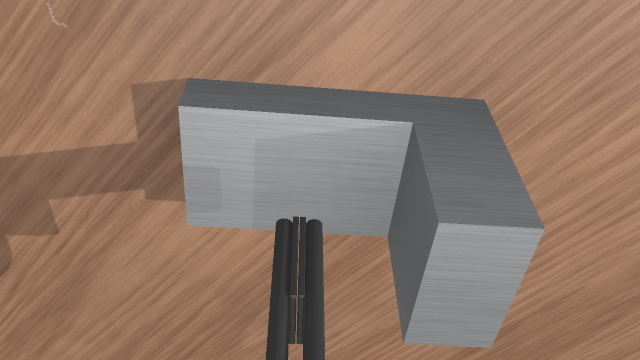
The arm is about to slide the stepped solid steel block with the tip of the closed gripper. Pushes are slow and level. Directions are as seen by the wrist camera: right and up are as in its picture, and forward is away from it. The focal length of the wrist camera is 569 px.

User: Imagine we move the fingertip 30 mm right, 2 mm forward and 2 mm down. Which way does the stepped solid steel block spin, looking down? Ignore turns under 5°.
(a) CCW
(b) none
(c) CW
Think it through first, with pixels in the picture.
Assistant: The push goes from [298, 240] to [433, 250].
In the picture, it goes mostly right.
The center of mass is at [378, 190]. Projected to the push's height, it's at [385, 245].
The push's line passes through the center of mass.
Pushing right, through the center of mass, slides it with almost no turn.
Answer: b

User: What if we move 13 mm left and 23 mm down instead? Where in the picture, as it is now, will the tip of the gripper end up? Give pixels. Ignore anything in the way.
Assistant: [240, 342]

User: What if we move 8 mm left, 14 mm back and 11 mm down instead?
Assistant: [255, 302]
